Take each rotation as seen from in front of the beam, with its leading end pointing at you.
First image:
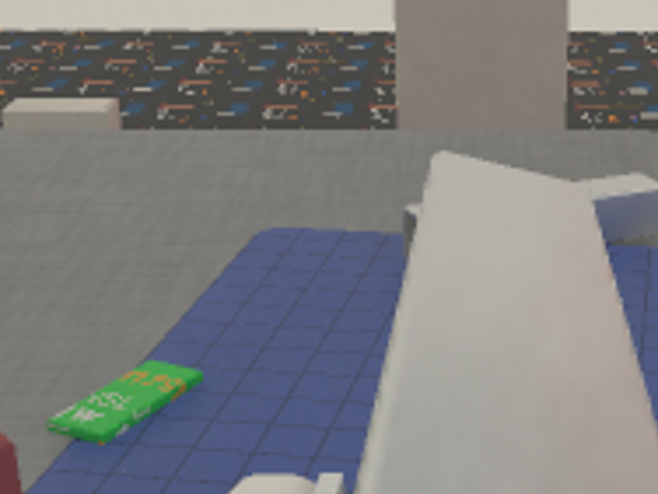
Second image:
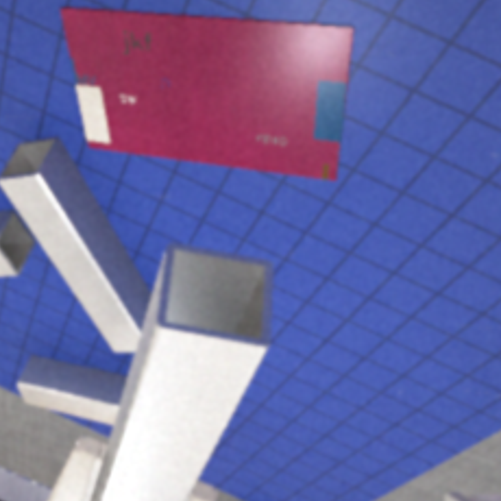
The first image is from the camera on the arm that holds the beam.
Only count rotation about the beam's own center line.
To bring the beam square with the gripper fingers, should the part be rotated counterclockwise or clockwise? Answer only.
Clockwise

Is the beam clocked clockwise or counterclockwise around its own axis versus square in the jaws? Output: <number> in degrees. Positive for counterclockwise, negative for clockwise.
13.2
